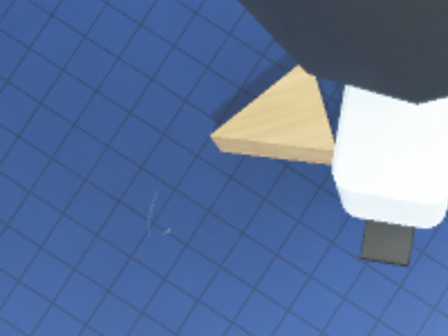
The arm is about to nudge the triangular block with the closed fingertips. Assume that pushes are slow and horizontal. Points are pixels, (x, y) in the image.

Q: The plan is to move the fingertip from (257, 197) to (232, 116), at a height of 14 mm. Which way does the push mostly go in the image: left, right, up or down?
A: up

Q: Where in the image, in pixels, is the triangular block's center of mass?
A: (289, 123)

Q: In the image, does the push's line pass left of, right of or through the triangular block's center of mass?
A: Left of it

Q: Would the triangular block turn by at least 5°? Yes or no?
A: Yes
